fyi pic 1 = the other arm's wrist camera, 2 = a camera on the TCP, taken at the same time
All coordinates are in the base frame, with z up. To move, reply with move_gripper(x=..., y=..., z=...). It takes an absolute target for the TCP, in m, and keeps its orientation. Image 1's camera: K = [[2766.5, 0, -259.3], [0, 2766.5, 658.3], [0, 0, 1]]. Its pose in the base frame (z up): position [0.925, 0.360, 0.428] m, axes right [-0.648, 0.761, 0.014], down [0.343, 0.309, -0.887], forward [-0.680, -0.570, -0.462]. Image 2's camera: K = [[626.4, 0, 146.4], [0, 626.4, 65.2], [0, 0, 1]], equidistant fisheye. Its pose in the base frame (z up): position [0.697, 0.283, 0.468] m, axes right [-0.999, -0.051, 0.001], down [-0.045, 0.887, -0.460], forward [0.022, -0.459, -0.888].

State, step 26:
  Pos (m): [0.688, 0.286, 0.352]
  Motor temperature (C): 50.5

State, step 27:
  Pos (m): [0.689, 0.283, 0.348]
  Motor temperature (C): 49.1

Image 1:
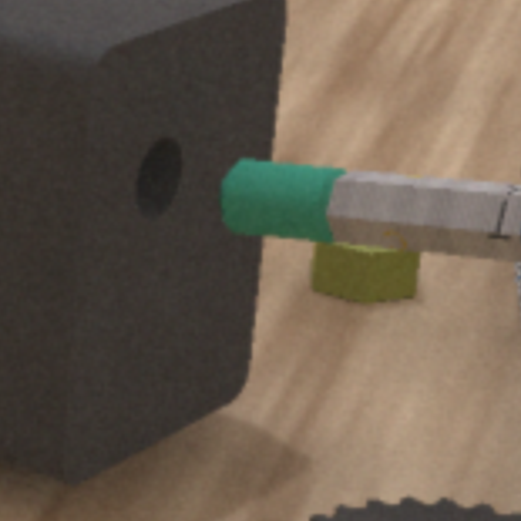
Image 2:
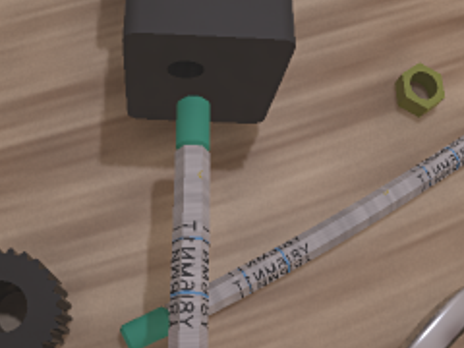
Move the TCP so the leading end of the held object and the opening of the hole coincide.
move_gripper(x=0.691, y=0.275, z=0.349)
